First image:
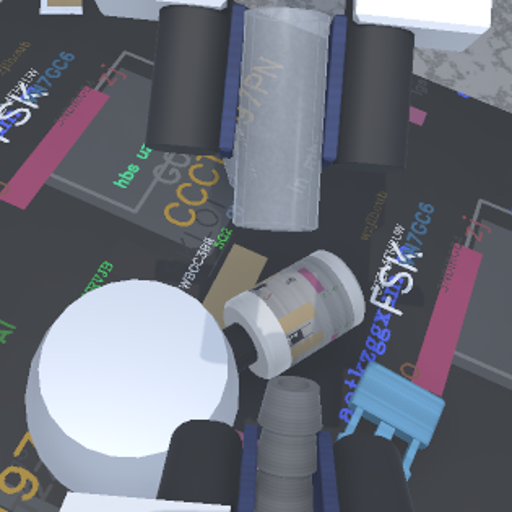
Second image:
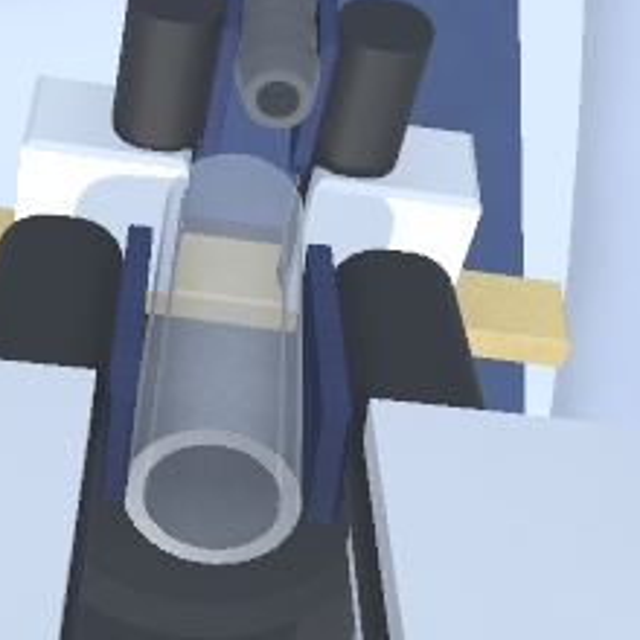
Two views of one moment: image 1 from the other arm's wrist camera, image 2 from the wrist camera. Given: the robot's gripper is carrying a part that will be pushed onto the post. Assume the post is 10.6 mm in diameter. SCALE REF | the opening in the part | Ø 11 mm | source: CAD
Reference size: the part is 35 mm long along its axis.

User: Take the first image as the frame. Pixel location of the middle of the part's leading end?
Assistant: (274, 226)
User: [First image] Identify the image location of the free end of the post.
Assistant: (293, 383)
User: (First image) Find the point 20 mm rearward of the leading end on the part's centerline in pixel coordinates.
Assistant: (281, 105)
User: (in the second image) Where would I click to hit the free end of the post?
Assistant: (278, 99)
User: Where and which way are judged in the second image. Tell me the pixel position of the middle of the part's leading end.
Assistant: (234, 209)
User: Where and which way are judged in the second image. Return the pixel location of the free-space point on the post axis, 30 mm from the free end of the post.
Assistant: (282, 281)
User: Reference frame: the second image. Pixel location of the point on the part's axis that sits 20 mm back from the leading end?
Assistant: (222, 356)
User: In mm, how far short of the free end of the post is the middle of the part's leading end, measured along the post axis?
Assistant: 25 mm
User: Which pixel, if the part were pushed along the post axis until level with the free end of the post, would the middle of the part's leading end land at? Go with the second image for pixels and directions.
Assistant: (237, 68)
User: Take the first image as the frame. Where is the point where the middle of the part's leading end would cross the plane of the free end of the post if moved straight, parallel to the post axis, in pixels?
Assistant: (260, 374)
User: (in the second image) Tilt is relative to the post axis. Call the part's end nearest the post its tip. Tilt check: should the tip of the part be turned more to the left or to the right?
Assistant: left
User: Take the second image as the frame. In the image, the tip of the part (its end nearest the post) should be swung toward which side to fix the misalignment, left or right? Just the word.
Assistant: left
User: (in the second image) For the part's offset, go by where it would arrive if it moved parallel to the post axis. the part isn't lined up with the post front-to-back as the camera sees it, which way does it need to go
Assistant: back, away from the camera
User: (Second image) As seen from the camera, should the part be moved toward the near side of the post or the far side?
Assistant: far
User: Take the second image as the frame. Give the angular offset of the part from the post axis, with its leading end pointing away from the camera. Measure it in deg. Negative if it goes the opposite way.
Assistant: 1
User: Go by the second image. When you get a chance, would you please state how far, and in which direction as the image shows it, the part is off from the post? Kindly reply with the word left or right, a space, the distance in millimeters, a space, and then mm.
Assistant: left 5 mm
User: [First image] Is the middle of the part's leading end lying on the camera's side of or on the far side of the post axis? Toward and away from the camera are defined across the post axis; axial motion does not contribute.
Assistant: Far side
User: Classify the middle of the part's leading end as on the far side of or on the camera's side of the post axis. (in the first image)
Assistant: Far side
